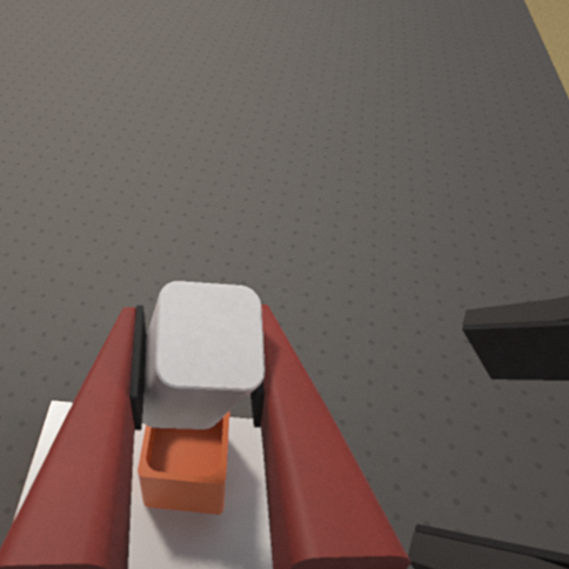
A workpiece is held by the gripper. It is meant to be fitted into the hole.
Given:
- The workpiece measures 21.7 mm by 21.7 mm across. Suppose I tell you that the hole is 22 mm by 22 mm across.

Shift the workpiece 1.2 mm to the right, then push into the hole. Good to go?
Not yet. Tilt the workpiece's top 9 deg to the left and 19 deg away from the viewer, pivoting on its tip. Twist it 7 deg clockwise, as seen from its top. Then make that move, and push it straight in.

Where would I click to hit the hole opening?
[185, 437]

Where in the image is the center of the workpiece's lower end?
[179, 385]

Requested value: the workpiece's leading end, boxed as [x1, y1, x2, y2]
[137, 344, 217, 428]

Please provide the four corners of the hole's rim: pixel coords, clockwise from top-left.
[155, 400], [224, 406], [219, 478], [143, 470]

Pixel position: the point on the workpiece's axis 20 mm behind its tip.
[190, 366]

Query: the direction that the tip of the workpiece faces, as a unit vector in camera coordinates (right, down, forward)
[-0.17, 0.51, 0.84]

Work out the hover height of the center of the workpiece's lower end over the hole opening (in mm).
28.4

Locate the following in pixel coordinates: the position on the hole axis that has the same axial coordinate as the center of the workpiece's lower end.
[183, 385]

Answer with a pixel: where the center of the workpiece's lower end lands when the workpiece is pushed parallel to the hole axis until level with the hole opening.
[181, 436]
